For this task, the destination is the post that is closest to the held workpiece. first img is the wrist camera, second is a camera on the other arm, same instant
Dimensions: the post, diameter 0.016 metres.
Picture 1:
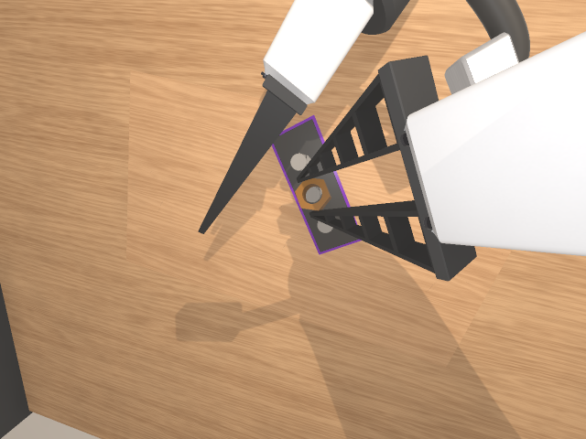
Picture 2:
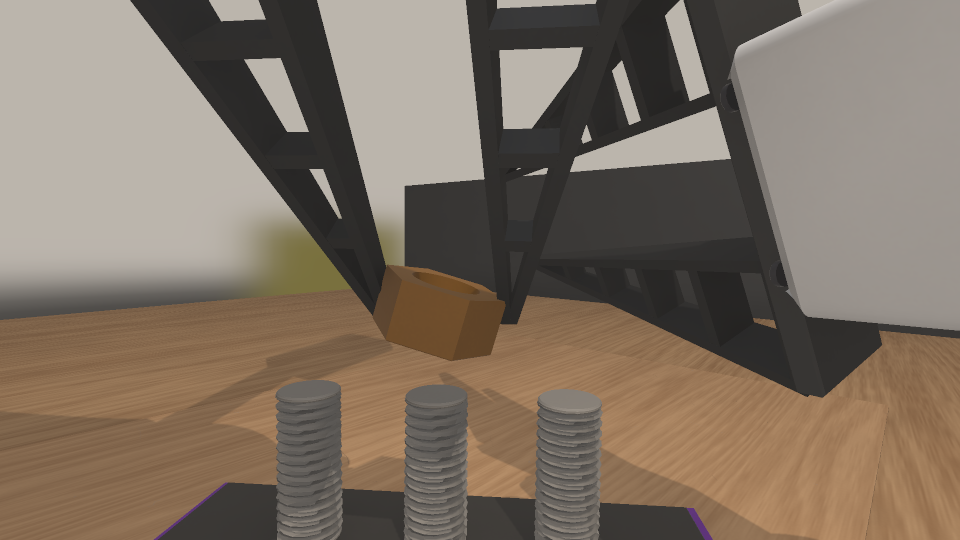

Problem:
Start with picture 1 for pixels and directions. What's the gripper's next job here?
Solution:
Swing the held workpiece's tail end 5 deg right and 15 deg down in the image, pivoting on its leading end. Shift the held workpiece 4.0 mm left and 1.0 mm down in the image. Then guide it straight on.
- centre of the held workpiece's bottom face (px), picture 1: (314, 195)
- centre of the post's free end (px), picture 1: (312, 194)
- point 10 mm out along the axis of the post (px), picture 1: (310, 196)
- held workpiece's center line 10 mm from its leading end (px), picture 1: (312, 194)
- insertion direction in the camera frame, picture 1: [0.19, -0.24, 0.95]
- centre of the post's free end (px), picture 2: (436, 393)
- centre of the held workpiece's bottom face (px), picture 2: (430, 337)
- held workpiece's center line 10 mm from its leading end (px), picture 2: (442, 297)
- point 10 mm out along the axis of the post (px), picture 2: (436, 353)
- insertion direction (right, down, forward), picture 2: [-0.01, 1.00, 0.06]
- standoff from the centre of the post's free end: 14.9 mm
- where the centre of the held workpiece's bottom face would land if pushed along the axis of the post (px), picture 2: (430, 398)
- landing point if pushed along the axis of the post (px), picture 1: (316, 193)
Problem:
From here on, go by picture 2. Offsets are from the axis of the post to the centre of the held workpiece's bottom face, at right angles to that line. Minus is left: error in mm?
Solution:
-1.5 mm
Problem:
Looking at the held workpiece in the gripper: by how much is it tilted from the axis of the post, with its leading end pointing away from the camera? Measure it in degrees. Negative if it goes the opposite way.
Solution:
5
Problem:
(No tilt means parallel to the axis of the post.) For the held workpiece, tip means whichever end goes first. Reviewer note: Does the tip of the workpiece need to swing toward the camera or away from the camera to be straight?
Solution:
The tip needs to swing 5° toward the camera.
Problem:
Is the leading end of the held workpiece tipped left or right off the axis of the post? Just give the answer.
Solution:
left
